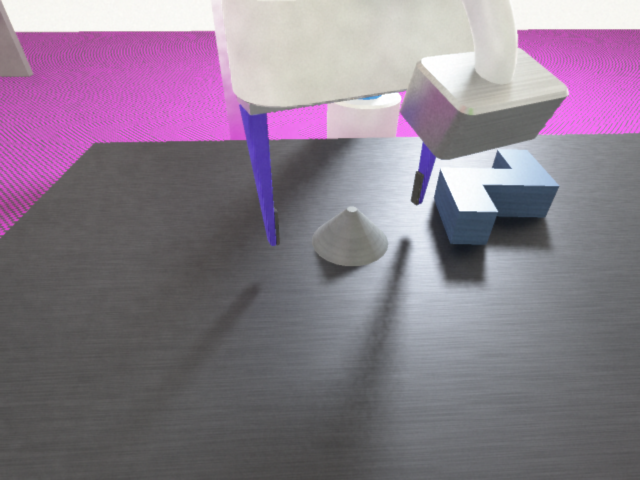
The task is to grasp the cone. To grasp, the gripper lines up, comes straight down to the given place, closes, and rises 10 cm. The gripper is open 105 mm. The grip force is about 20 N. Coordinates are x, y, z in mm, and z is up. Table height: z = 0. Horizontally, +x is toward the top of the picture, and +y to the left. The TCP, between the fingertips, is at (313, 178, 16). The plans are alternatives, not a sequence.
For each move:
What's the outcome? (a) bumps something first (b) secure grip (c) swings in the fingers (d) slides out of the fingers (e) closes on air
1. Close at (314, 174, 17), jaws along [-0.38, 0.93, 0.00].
d
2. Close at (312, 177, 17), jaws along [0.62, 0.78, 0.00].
d
